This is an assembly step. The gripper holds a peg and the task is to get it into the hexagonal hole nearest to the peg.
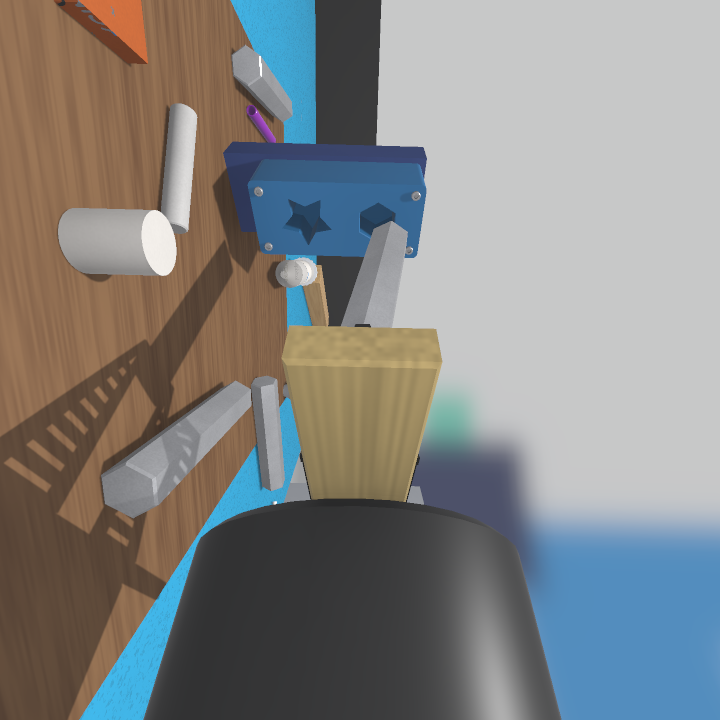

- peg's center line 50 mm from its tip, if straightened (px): (394, 294)
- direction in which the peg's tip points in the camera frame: [0.17, -0.69, 0.70]
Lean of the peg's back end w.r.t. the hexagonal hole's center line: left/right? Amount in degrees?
left, 9°
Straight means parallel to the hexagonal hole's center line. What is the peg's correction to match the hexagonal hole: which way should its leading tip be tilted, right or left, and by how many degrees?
Left, 9 degrees
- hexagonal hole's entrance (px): (377, 223)
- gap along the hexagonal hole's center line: 0.0185 m
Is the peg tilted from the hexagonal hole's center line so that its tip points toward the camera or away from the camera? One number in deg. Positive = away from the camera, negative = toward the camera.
3
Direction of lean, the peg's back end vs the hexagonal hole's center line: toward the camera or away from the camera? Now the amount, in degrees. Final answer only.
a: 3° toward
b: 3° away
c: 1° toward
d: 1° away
a
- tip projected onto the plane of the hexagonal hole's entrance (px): (389, 223)
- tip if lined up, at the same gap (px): (377, 239)
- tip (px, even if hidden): (390, 239)
